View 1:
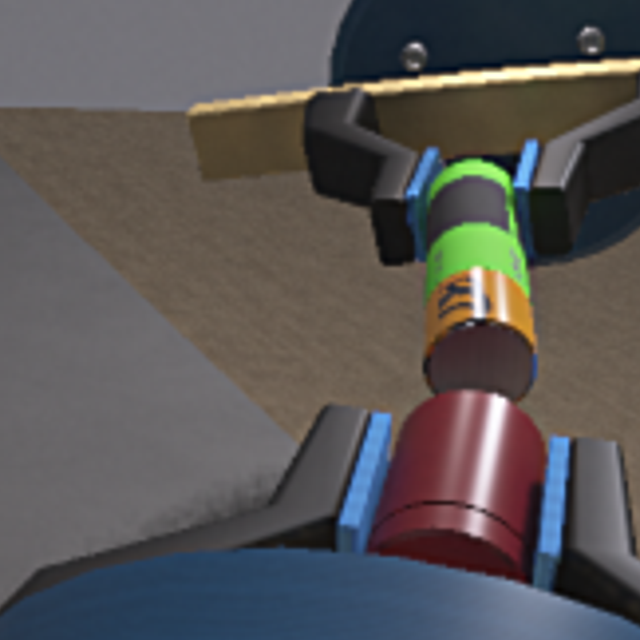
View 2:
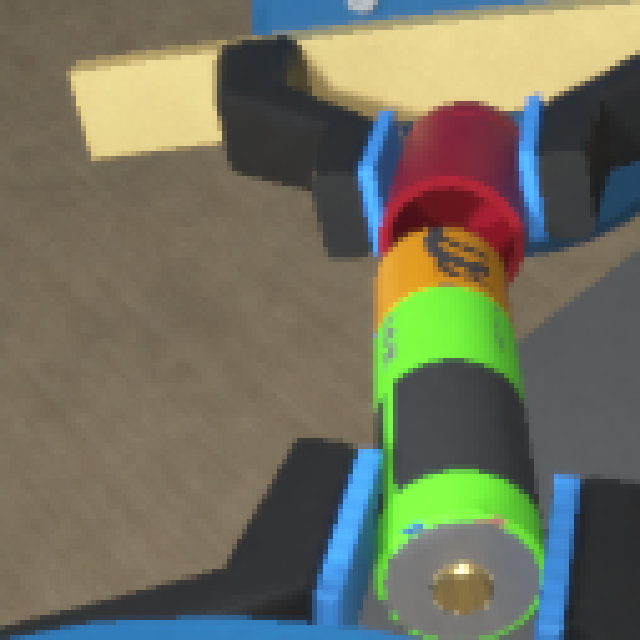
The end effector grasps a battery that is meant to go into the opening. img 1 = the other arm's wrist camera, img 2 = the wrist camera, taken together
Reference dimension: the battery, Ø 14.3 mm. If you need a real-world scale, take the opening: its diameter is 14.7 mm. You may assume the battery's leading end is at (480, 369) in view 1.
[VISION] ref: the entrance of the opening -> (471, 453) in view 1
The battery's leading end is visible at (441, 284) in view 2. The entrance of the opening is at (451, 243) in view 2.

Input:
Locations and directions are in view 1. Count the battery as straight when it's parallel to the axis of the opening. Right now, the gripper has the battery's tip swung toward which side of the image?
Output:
Right

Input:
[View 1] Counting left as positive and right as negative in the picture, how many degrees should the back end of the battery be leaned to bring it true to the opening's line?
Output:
-7.7°

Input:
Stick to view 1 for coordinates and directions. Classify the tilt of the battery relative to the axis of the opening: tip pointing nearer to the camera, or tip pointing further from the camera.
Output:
nearer

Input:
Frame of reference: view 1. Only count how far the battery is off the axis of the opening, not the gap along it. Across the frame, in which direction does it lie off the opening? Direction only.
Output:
left

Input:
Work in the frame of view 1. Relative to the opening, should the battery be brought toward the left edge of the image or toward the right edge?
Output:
It should be brought toward the right edge.

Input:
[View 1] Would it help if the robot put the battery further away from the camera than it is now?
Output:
Yes

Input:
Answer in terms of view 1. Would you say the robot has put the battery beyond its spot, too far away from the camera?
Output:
No
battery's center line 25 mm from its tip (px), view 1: (476, 274)
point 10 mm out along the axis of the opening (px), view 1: (480, 404)
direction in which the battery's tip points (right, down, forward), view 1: [0.02, 0.55, -0.84]
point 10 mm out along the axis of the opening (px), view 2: (442, 284)
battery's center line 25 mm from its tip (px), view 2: (450, 412)
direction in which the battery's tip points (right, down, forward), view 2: [-0.03, -0.55, 0.83]
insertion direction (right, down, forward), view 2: [0.11, -0.54, 0.83]
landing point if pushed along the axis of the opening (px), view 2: (453, 225)
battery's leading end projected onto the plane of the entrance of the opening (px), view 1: (467, 436)
